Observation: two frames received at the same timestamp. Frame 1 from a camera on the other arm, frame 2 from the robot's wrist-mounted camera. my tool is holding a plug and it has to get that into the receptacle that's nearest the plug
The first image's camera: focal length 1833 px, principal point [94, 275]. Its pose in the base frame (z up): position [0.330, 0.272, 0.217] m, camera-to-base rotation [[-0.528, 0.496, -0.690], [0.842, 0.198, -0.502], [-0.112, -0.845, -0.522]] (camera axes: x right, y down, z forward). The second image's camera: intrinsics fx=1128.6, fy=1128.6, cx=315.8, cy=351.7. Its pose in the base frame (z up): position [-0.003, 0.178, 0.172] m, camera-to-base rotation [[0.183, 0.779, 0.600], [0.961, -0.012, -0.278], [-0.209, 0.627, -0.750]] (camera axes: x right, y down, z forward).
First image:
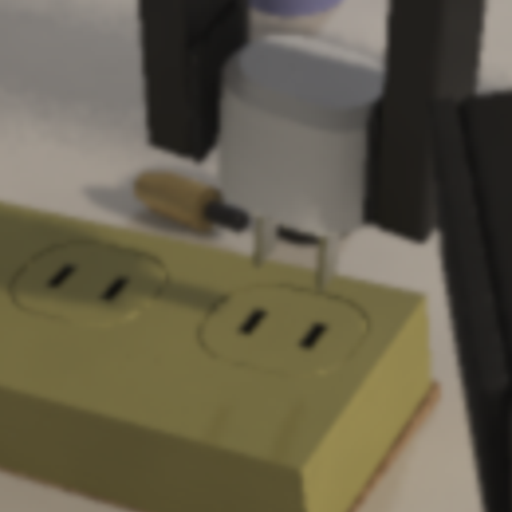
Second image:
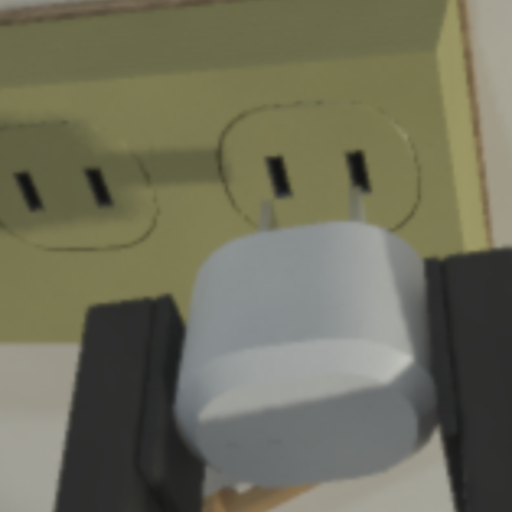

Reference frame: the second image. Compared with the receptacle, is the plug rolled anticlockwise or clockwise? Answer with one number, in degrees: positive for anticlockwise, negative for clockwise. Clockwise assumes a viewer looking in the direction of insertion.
-0.5
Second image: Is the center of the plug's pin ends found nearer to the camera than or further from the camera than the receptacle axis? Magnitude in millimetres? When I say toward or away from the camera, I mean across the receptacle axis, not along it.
3.2 mm nearer
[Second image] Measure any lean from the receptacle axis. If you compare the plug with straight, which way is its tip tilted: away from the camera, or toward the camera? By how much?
Away from the camera, 4.6 degrees
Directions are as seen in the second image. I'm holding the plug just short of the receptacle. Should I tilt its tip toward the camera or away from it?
Toward the camera.
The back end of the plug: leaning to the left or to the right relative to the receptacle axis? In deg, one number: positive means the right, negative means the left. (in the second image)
9.2
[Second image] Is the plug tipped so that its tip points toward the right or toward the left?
Its tip points toward the left.
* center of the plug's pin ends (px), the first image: [294, 270]
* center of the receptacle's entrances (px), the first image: [282, 328]
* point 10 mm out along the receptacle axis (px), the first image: [277, 285]
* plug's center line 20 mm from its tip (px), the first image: [302, 184]
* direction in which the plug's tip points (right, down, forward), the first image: [0.00, 0.76, 0.65]
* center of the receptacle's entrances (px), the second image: [318, 175]
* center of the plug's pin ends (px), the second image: [314, 210]
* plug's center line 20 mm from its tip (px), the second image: [311, 298]
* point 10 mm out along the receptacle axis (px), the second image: [304, 214]
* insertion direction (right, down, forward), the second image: [0.19, -0.68, 0.70]
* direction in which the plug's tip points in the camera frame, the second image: [0.02, -0.67, 0.74]
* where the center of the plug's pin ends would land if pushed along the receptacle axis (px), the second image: [330, 161]
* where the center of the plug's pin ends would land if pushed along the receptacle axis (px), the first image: [300, 324]
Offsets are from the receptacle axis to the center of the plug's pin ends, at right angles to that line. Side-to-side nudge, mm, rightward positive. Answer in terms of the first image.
-3.3 mm
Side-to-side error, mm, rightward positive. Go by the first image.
3.3 mm
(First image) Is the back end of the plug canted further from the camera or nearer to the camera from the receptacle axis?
nearer
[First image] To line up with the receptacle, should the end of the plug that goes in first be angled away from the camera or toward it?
toward
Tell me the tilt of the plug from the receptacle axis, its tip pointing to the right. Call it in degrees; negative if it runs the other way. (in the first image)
-8.8
